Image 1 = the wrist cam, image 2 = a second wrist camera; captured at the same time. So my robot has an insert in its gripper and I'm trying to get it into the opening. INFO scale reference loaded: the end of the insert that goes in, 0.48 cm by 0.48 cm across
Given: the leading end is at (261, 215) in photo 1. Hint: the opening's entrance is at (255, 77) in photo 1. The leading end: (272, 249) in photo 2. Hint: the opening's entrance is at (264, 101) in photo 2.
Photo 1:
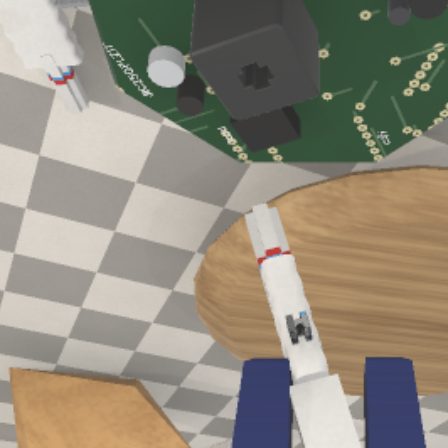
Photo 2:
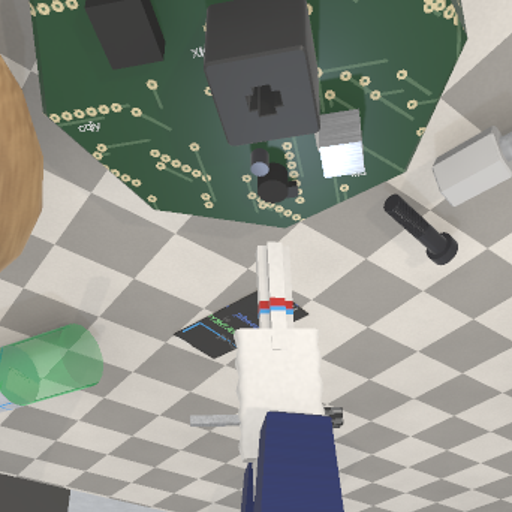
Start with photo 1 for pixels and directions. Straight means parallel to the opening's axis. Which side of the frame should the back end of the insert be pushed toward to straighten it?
Left

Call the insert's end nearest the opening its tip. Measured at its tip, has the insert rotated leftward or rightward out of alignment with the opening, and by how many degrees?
Leftward, 14°

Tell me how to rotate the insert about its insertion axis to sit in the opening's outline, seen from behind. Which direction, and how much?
Counterclockwise, 20 degrees

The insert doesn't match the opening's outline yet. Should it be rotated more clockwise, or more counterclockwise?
It should be rotated more counterclockwise.

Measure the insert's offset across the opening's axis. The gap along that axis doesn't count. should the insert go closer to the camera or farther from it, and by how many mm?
farther from the camera, 2 mm

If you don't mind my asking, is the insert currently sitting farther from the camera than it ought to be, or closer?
closer

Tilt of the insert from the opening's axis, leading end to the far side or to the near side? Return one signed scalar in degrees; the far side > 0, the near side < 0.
7
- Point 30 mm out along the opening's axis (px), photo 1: (249, 229)
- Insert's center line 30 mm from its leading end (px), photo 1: (312, 386)
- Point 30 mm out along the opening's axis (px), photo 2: (263, 246)
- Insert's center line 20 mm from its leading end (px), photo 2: (279, 380)
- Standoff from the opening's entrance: 29 mm
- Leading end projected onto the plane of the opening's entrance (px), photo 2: (272, 112)
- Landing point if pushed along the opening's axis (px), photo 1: (266, 69)

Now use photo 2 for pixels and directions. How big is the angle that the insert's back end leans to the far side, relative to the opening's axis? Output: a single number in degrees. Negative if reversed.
15

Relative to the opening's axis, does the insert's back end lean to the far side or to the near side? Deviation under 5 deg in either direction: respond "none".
Far side
